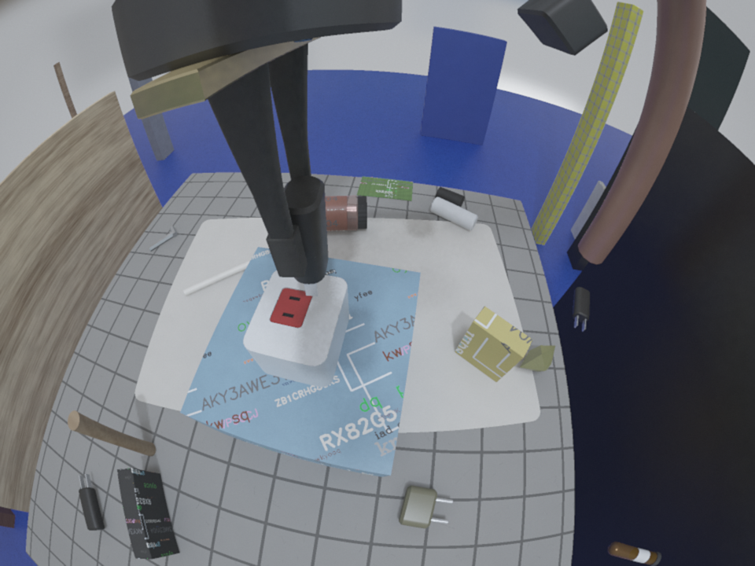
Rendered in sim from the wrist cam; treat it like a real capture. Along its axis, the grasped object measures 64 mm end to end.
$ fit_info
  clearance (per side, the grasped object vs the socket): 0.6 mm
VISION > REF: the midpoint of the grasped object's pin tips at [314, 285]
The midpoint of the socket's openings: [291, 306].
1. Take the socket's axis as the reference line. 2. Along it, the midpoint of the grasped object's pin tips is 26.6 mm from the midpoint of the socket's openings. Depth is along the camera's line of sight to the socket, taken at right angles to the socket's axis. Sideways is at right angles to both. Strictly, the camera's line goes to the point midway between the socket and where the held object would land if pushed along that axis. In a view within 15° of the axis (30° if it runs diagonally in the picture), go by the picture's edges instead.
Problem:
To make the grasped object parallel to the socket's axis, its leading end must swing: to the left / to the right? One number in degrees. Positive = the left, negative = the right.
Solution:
-1

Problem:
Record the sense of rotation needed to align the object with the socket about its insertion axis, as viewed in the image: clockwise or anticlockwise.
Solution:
clockwise

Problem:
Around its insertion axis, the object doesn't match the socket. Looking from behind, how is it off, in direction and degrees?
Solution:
Counter-clockwise by 8°

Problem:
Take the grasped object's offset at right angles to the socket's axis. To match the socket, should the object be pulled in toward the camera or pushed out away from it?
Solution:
Pushed out

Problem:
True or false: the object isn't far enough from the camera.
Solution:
True

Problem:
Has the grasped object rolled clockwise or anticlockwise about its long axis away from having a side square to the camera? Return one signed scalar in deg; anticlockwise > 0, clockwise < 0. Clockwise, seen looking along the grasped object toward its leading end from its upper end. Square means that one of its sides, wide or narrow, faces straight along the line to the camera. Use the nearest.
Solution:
-16

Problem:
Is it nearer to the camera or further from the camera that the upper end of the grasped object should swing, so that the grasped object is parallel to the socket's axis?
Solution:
Further

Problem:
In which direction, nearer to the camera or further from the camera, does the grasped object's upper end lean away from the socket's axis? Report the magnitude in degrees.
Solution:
3° nearer
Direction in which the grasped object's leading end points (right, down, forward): [-0.08, 0.57, 0.82]
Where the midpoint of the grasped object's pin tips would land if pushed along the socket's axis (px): [319, 311]
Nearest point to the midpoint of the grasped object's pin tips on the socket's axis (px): [282, 280]
